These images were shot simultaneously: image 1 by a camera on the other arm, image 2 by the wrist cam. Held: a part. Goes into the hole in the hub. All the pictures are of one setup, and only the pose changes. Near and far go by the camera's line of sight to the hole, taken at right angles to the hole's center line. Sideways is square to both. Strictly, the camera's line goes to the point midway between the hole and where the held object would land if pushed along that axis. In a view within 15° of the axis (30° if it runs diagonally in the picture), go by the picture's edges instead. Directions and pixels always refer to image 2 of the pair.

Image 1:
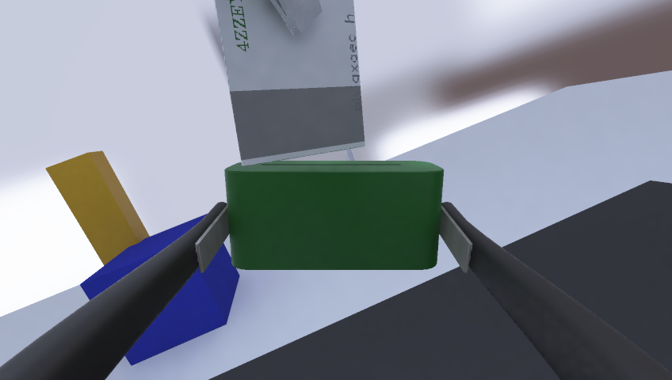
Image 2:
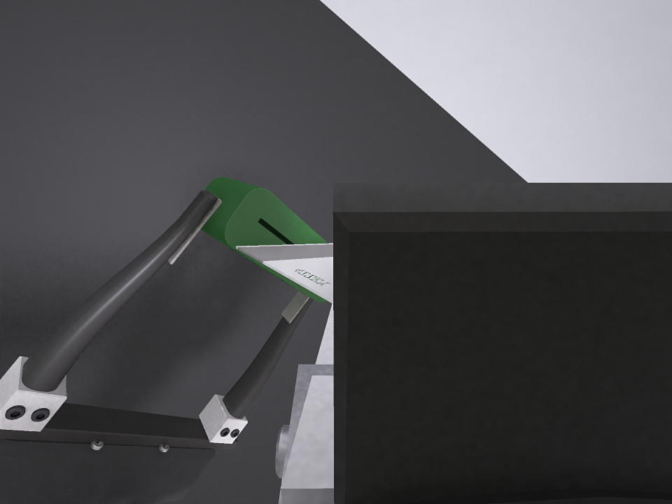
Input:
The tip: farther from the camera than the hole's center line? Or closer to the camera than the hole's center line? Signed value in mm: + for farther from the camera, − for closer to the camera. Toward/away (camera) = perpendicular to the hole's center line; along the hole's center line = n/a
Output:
-8.3
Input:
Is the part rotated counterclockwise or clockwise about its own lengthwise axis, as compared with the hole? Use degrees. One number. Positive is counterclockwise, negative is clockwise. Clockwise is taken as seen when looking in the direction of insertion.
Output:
32.7

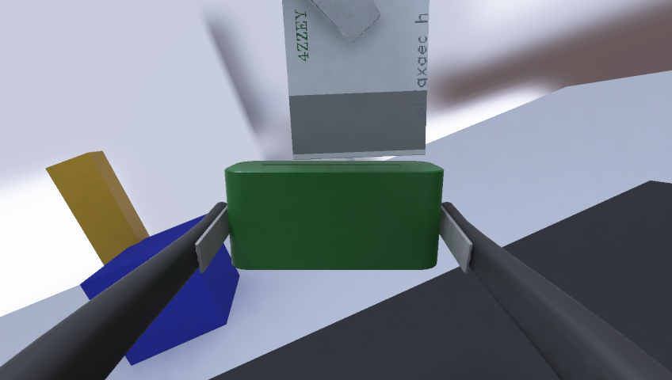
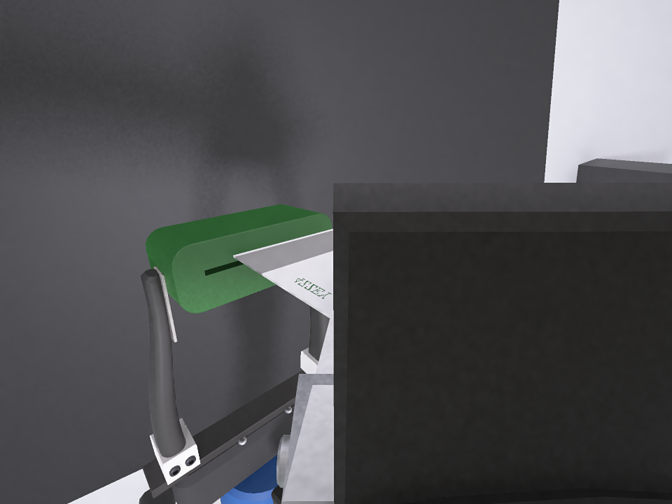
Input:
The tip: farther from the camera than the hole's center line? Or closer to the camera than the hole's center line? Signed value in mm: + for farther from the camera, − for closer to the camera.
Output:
7.2
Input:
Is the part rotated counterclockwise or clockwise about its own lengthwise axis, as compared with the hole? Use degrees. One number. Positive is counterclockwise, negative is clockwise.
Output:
0.0

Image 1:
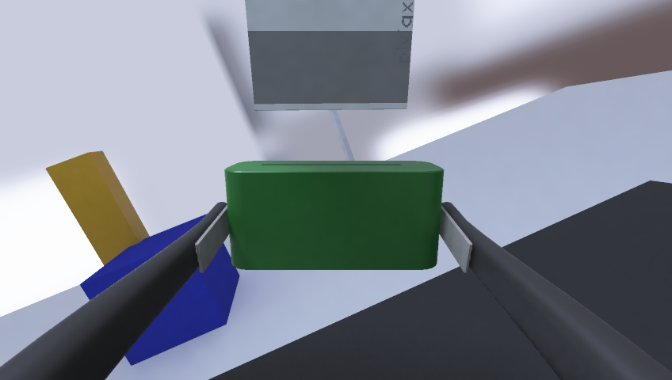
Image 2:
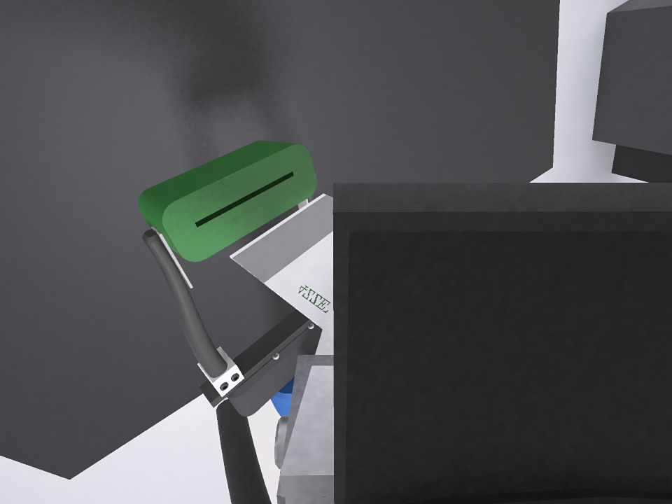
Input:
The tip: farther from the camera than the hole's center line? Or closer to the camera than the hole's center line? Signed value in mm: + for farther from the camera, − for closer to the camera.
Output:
6.8
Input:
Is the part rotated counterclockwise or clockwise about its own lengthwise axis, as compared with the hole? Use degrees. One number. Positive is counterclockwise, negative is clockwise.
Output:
2.7

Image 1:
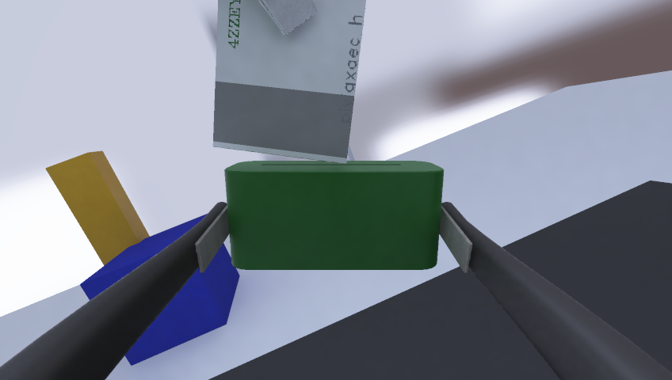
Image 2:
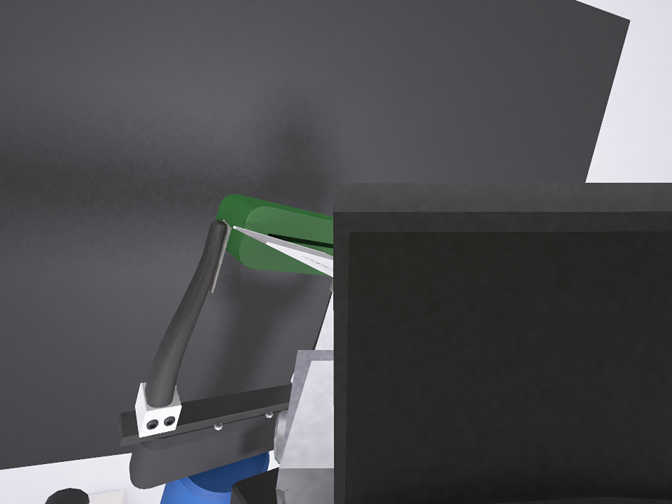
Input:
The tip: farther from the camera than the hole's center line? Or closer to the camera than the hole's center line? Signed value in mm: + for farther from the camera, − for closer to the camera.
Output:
-19.8
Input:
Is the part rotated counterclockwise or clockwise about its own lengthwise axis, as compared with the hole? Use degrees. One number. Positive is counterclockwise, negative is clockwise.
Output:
-7.4

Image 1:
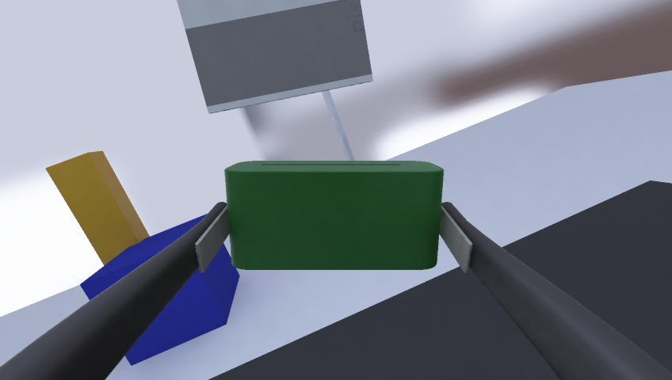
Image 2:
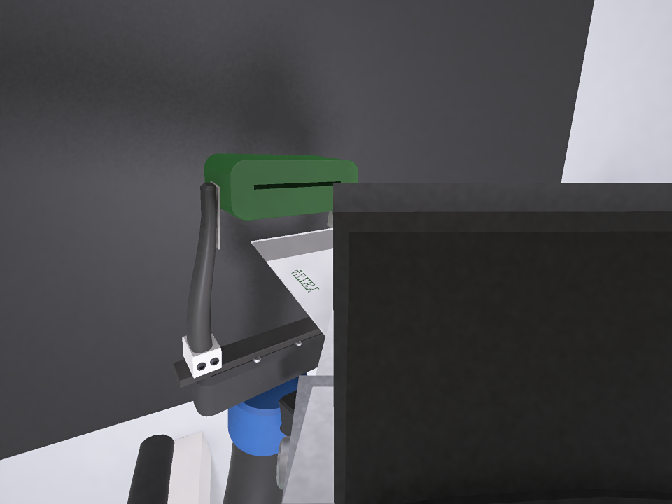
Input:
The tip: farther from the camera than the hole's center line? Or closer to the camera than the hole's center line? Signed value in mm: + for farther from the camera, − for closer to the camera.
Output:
-4.8
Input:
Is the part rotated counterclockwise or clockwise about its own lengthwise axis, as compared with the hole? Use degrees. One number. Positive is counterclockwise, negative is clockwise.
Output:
4.5

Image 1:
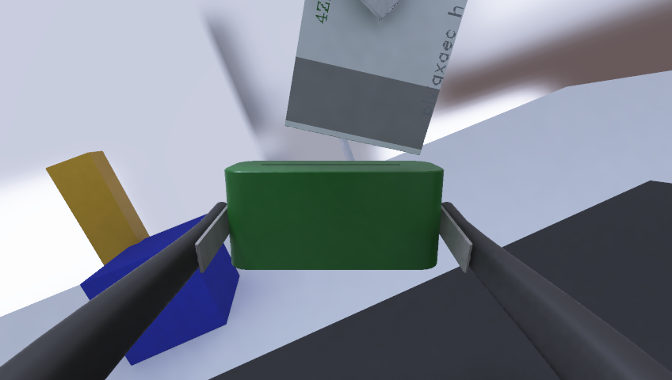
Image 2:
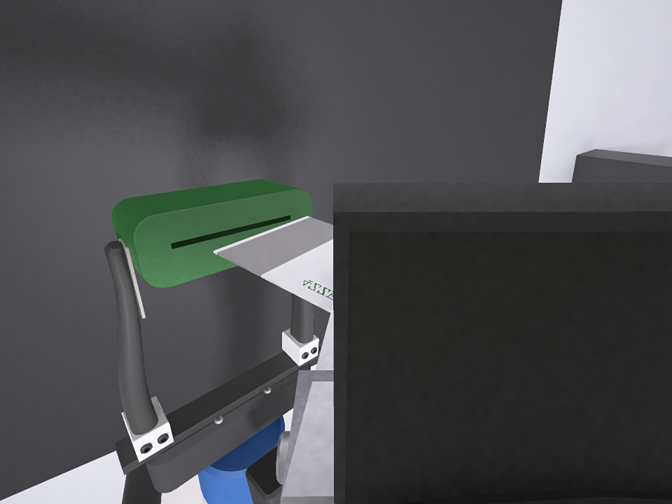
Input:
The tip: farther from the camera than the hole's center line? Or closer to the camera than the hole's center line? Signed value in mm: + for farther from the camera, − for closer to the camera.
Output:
7.2
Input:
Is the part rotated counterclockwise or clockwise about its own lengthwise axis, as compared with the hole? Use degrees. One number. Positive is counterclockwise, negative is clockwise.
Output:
-0.5
